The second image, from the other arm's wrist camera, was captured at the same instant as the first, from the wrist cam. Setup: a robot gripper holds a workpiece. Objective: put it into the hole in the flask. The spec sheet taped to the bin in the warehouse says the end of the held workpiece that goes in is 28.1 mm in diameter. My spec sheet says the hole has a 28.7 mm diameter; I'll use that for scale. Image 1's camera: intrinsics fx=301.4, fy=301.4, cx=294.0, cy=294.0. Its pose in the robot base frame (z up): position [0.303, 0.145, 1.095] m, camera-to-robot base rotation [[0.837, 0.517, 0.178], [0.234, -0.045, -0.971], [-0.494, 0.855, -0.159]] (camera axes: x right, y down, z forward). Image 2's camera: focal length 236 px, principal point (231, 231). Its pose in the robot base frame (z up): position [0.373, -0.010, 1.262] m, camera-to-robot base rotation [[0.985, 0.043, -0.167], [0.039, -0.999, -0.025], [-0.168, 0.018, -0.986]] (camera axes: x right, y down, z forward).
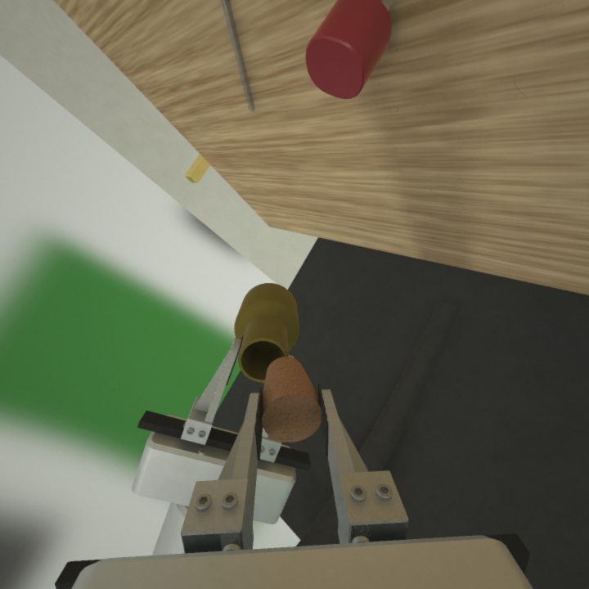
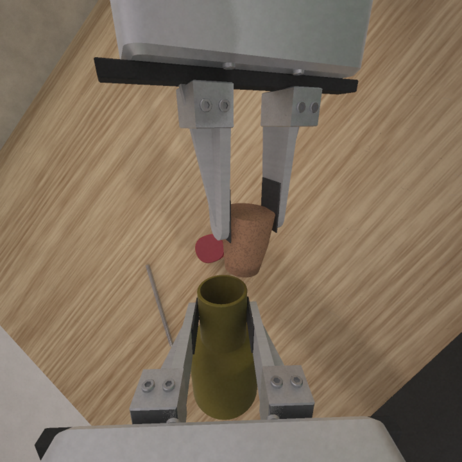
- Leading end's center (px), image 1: (284, 372)
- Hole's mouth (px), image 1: (263, 360)
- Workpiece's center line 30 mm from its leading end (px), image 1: (290, 406)
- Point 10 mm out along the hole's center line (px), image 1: (262, 369)
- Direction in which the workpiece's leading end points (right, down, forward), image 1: [-0.13, -0.35, 0.93]
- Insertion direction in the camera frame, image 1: [-0.04, -0.30, 0.95]
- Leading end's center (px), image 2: (242, 267)
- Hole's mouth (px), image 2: (222, 289)
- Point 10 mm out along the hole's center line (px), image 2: (221, 276)
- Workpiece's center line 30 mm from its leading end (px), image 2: (247, 224)
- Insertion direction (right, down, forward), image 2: [0.01, 0.91, 0.41]
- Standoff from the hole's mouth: 0.0135 m
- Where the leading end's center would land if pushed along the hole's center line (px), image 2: (241, 284)
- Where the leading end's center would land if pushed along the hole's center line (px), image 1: (284, 361)
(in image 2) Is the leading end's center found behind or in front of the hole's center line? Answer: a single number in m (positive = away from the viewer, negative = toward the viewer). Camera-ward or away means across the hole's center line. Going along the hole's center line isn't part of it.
0.0050
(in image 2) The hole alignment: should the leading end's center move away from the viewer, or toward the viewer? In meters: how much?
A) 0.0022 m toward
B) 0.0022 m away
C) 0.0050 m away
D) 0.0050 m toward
D
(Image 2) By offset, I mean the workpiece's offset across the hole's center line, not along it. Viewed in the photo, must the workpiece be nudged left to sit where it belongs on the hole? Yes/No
Yes
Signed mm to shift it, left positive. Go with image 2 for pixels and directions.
13.1 mm
